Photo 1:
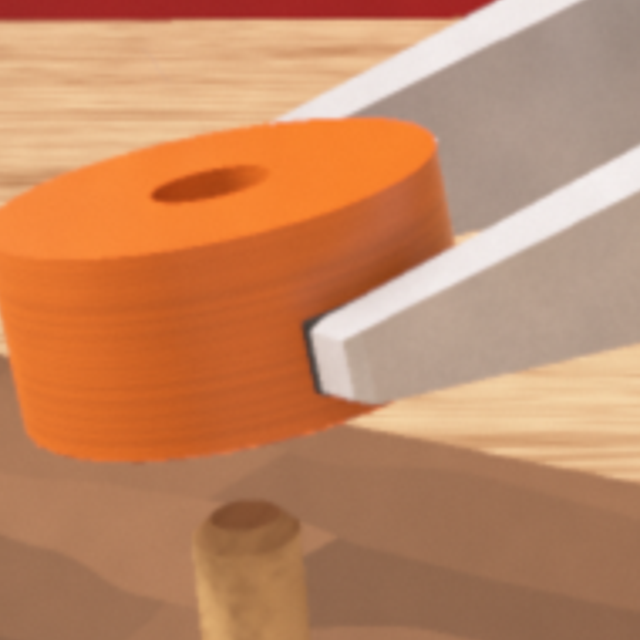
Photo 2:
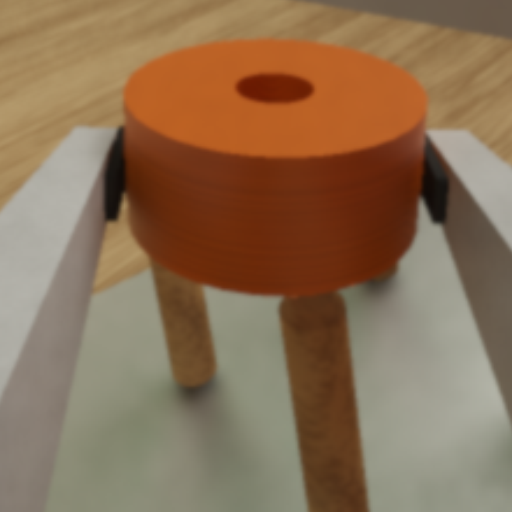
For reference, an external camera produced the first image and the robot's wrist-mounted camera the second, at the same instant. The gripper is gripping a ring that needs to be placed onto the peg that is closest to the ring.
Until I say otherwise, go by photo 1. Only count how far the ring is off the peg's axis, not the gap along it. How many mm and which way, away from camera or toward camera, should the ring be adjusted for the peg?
4.0 mm away from the camera.

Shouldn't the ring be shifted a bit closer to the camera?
No
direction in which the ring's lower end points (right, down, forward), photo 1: [0.15, 0.96, 0.23]
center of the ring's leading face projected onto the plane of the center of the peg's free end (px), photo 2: (284, 298)
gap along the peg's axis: 17.7 mm
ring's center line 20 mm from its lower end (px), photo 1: (212, 192)
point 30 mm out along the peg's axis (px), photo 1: (221, 253)

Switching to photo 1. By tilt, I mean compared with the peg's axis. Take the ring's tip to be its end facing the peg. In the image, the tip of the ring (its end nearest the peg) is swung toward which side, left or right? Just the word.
right

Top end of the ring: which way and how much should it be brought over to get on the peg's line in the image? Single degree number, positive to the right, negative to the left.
6°
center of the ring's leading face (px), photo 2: (271, 208)
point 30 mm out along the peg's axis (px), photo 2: (289, 138)
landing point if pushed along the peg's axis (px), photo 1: (264, 529)
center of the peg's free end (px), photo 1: (245, 515)
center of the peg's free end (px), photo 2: (310, 297)
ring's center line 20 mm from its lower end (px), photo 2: (274, 93)

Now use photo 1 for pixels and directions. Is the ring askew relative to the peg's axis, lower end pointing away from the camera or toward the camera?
toward
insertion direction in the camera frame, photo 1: [0.03, 0.95, 0.32]
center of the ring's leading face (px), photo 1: (251, 376)
